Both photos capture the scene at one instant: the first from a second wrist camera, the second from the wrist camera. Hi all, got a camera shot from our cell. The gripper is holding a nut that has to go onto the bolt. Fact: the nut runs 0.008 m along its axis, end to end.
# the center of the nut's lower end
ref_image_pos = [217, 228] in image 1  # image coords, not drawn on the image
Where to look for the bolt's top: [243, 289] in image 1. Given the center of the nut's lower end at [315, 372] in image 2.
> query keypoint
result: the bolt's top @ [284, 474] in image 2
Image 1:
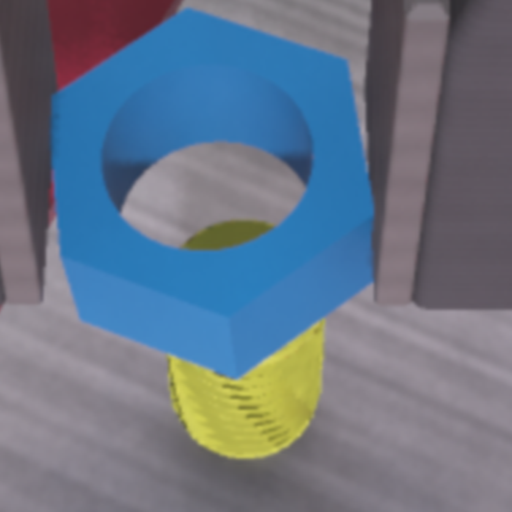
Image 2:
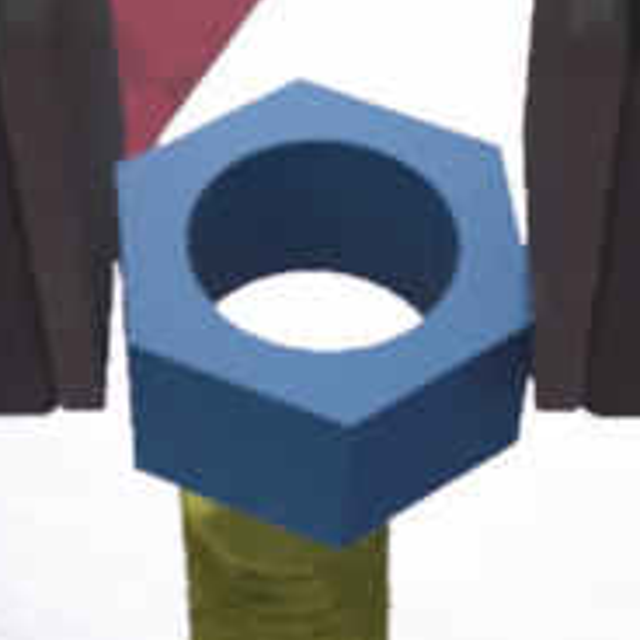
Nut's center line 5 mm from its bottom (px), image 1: [211, 186]
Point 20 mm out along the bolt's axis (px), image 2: [275, 168]
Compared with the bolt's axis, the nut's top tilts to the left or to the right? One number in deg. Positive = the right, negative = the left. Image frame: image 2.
3
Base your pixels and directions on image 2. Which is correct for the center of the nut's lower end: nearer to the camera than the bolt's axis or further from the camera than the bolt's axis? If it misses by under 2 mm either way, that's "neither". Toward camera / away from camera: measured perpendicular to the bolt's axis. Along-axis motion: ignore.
neither
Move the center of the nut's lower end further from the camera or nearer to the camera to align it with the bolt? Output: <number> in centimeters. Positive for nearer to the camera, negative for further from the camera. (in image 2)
-0.03
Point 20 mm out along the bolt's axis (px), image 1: [241, 123]
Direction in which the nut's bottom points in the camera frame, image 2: [-0.04, 0.67, 0.74]
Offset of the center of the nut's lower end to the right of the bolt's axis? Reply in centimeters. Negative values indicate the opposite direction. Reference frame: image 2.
0.14
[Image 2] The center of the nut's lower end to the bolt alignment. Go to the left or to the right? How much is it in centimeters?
Left, 0.14 cm
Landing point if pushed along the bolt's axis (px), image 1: [219, 285]
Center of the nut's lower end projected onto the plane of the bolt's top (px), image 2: [316, 479]
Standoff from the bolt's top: 0.77 cm
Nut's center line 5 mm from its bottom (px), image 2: [319, 296]
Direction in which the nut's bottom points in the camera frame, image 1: [0.07, 0.49, 0.87]
